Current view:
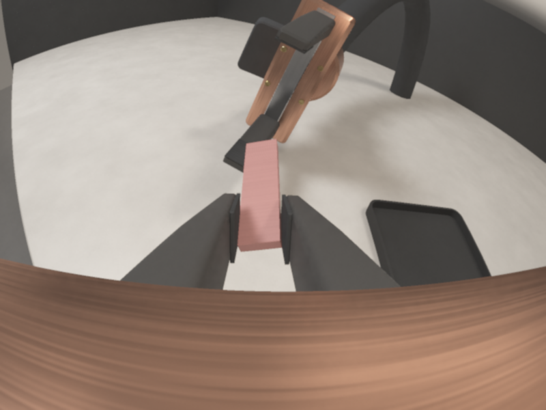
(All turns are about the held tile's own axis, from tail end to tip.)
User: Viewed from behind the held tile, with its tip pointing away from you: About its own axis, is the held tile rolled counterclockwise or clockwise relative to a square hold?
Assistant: counterclockwise
